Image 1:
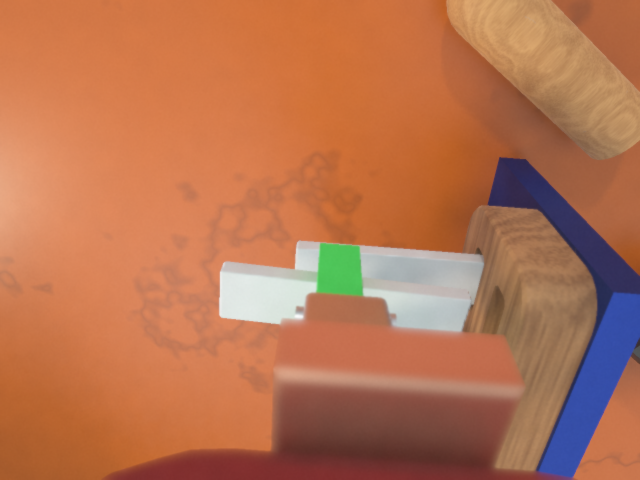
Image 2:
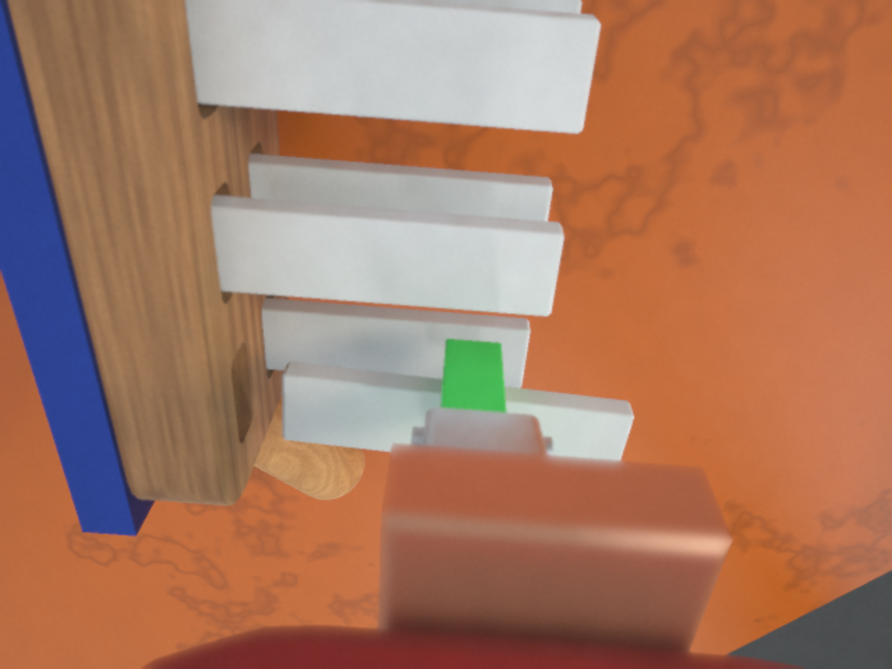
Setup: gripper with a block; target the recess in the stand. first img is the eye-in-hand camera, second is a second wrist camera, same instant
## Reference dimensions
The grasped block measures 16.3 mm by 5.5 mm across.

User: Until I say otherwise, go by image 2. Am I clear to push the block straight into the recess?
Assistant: Not yet. Swing the block's tail end 2.2 degrees toward the top of the picture, pivoting on its leading end. Turn it 2.2 degrees counterclockwise, as seen from its tail end. Then push it straight in.
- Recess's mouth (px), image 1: (492, 321)
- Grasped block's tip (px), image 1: (463, 317)
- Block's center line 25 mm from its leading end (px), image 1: (377, 307)
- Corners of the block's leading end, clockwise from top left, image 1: (468, 291), (472, 301), (458, 342), (455, 332)
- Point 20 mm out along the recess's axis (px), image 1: (423, 316)
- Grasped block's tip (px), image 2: (284, 400)
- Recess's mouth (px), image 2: (242, 393)
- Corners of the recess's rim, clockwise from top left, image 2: (245, 336), (253, 417), (240, 449), (230, 365)
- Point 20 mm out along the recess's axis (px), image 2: (341, 401)
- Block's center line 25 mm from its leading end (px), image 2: (407, 414)
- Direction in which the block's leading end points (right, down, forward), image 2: [-0.99, -0.12, -0.03]
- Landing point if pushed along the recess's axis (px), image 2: (242, 397)
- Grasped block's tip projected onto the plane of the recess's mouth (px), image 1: (493, 319)
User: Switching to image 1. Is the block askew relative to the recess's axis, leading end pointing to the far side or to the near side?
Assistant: Far side
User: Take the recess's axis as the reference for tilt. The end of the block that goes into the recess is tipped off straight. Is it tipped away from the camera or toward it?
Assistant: away
